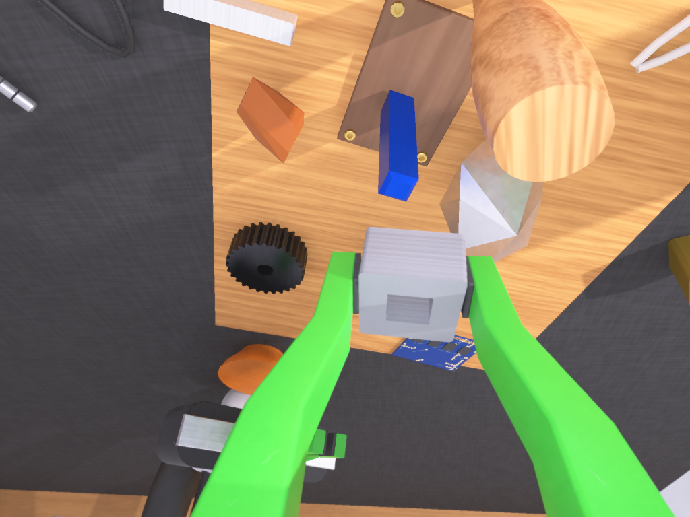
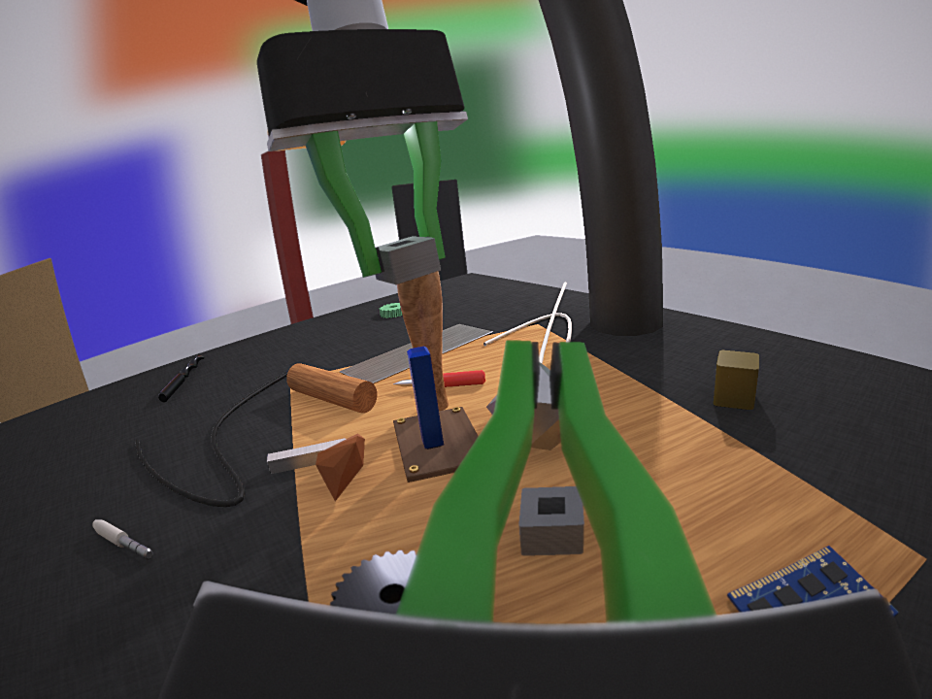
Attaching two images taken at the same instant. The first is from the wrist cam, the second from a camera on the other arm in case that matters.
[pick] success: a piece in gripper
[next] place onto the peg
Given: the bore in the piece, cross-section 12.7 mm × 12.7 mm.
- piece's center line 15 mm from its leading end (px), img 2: (402, 249)
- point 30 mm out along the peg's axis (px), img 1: (398, 246)
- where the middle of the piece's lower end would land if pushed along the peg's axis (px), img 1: (408, 177)
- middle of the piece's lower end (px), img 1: (411, 262)
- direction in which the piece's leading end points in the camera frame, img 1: [0.14, -0.73, 0.67]
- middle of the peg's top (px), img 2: (417, 349)
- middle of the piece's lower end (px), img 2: (407, 274)
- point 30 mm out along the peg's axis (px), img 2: (410, 299)

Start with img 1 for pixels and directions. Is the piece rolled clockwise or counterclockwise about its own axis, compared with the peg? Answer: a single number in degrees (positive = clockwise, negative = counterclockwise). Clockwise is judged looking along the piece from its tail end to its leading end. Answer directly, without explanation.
-19

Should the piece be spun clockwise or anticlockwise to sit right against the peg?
clockwise

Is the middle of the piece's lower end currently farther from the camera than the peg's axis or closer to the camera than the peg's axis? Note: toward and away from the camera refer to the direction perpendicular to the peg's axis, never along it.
closer

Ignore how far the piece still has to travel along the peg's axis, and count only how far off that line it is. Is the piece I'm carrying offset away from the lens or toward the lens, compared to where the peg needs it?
It's offset toward the lens.
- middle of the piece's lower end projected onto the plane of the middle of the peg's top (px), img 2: (418, 345)

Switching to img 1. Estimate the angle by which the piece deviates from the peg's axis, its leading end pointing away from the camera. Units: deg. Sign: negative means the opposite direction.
2

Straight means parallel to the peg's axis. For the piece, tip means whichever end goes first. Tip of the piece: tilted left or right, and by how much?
Right by 4°

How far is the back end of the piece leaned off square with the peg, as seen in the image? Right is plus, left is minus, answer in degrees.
-4°

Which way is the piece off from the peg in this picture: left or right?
right

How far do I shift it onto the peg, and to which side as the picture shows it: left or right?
4 mm to the left
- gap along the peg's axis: 43 mm
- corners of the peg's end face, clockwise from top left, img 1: (392, 179), (412, 185), (403, 200), (384, 194)
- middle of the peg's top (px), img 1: (398, 189)
